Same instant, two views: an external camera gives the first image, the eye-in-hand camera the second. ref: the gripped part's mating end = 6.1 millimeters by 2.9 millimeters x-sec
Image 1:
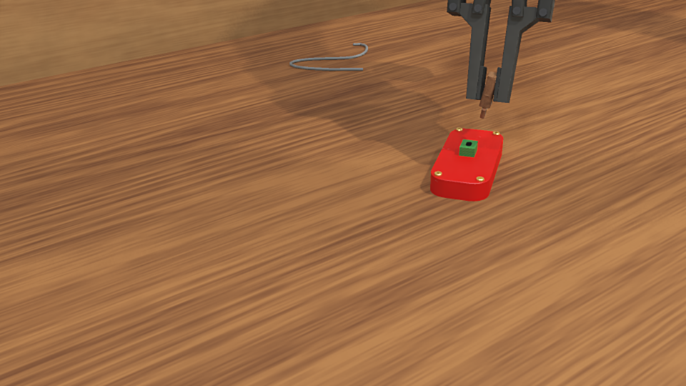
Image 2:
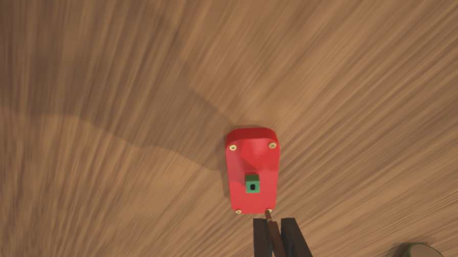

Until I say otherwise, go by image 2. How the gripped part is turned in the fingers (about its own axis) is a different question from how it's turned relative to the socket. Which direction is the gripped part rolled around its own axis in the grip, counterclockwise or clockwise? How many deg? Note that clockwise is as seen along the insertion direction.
Can't tell exactly from this view: probably between 26° clockwise and 17° counterclockwise. A closer look or another angle would help.
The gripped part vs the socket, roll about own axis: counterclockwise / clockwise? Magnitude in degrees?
Can't tell exactly from this view: somewhere between 14° clockwise and 29° counterclockwise. A closer look or another angle would help.
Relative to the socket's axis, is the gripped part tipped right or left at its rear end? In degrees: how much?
right, 9°
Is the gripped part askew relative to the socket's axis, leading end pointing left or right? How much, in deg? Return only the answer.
left, 9°
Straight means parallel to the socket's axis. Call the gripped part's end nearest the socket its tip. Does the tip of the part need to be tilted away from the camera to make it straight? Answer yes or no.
yes
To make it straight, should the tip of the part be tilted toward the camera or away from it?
The tip should be tilted 6° away from the camera.
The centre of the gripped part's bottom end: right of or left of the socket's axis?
right
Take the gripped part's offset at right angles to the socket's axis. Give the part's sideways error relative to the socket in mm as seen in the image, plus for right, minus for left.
+7.3 mm
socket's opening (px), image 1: (468, 143)
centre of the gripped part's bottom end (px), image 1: (482, 116)
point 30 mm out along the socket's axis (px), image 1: (471, 99)
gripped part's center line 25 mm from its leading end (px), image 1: (491, 80)
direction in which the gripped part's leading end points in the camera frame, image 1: [-0.10, 0.80, 0.59]
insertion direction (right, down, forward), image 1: [0.02, 0.88, 0.47]
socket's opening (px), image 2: (252, 187)
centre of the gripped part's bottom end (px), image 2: (266, 212)
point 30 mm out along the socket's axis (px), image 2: (256, 227)
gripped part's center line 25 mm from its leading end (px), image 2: (279, 254)
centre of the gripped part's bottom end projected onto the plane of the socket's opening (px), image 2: (263, 187)
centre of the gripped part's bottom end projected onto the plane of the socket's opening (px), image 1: (480, 145)
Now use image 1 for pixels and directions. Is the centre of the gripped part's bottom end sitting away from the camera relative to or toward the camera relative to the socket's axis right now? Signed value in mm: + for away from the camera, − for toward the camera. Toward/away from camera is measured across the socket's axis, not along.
-1.4
